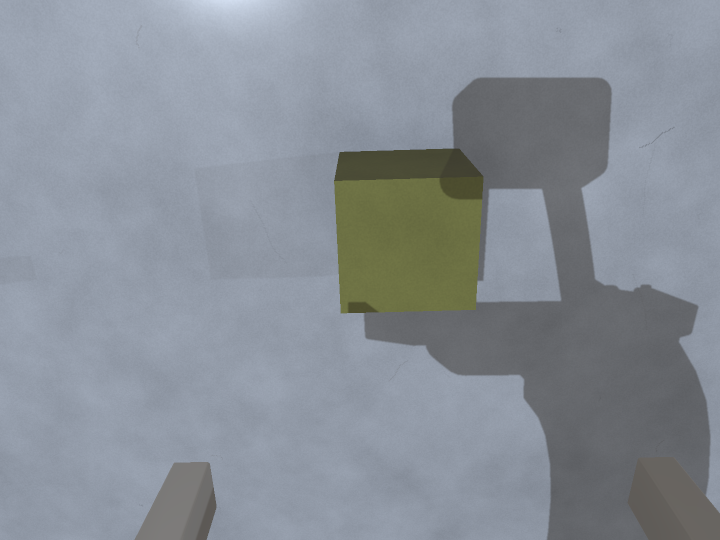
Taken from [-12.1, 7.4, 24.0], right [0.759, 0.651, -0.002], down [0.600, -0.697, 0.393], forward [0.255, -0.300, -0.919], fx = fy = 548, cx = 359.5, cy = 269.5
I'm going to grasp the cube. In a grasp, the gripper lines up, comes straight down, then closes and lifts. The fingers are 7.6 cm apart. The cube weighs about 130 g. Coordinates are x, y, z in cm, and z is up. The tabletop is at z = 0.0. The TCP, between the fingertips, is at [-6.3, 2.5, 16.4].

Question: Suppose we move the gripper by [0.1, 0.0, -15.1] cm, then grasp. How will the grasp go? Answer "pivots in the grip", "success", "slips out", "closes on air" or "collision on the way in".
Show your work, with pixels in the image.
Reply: Open fingertips: [301, 225] and [475, 222]
Their height above the table: 1.3 cm
Way in: clear.
The fingers overlap it by 3.9 cm from their tips.
Width at the pads: 5.2 cm
Once gripped, the pads press on it head-on.
Weight: about 130 g
Center of mass: [403, 225], 0.4 cm horizontally from the middle of where it's gripped
The pads can hold that.
Answer: success
